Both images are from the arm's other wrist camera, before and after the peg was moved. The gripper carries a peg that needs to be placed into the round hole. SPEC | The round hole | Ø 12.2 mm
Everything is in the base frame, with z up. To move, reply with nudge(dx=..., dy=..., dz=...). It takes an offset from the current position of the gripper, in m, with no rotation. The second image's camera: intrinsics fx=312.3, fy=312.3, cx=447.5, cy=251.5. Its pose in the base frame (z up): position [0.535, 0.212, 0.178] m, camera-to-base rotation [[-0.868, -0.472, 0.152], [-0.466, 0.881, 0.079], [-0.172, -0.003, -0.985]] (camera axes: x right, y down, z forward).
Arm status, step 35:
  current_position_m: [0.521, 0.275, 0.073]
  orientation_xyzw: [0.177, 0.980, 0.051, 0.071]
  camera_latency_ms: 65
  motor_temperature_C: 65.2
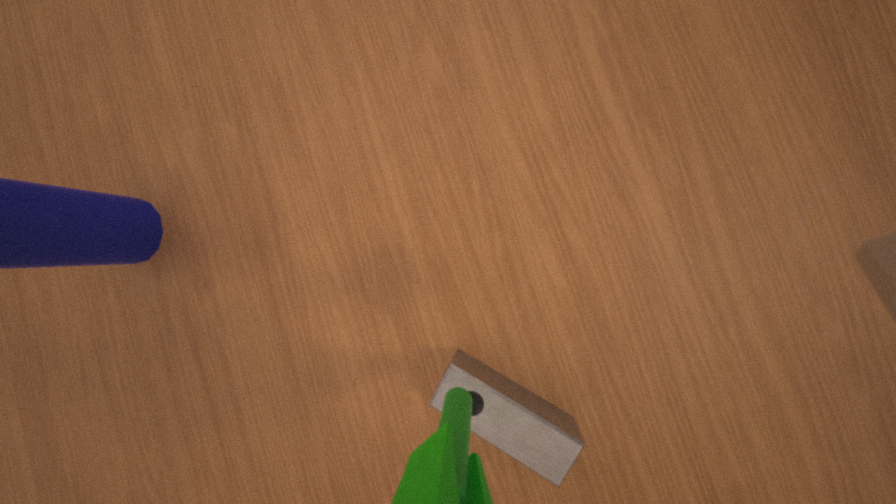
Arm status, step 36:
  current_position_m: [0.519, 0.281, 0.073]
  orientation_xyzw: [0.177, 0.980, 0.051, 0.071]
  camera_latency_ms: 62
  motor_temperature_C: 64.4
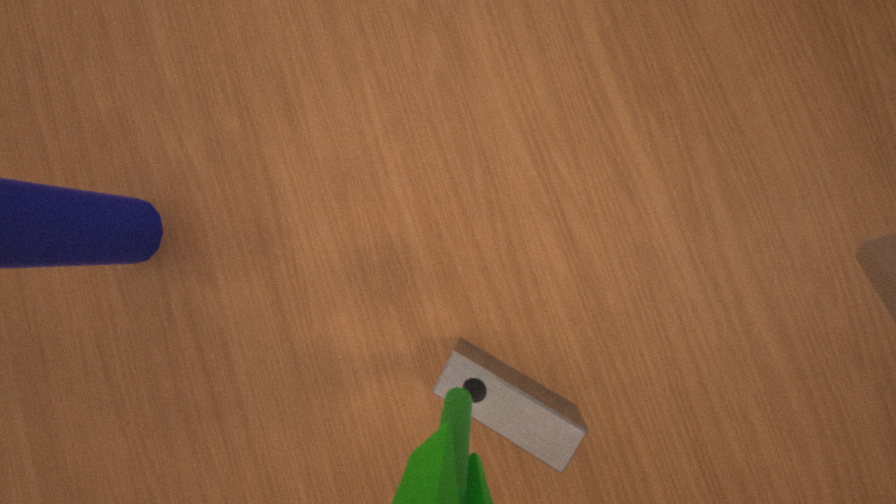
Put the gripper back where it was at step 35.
nudge(dx=0.002, dy=-0.006, dz=0.000)
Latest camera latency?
62 ms
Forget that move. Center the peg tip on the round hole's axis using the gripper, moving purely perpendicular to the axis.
nudge(dx=-0.006, dy=0.000, dz=0.000)
